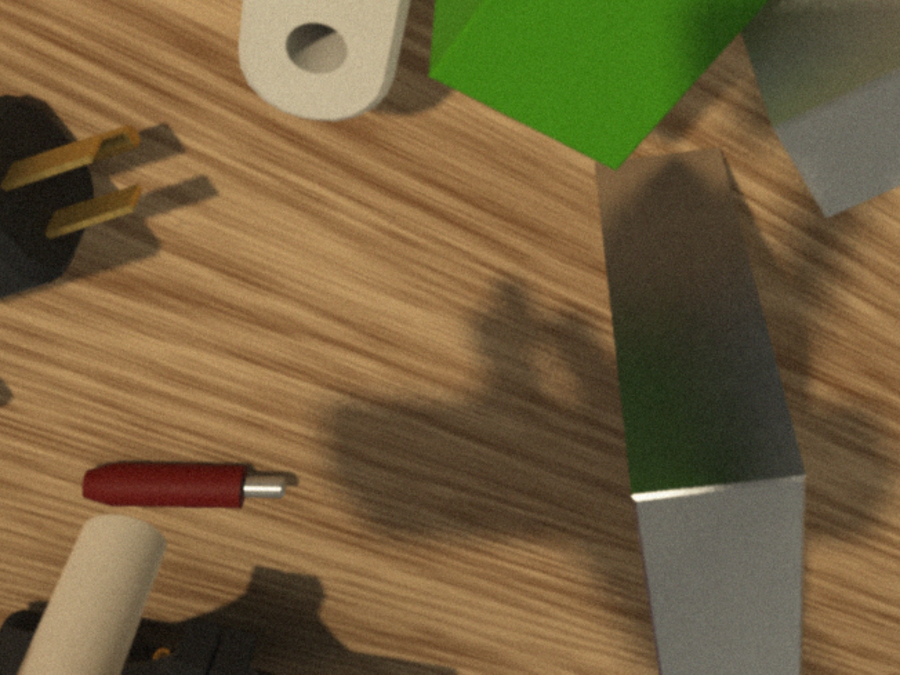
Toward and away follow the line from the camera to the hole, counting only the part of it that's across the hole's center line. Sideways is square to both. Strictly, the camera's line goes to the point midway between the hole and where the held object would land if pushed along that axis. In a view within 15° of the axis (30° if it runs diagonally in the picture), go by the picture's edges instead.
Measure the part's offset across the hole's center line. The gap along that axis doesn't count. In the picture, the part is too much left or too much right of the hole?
Too much left
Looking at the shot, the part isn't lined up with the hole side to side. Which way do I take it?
Right
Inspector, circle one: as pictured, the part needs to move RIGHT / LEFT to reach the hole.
Right
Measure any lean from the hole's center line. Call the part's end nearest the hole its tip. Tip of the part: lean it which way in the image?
Left
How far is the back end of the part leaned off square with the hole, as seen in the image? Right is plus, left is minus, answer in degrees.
-5°
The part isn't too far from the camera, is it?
Yes, it is.
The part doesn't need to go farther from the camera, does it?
No, it doesn't.
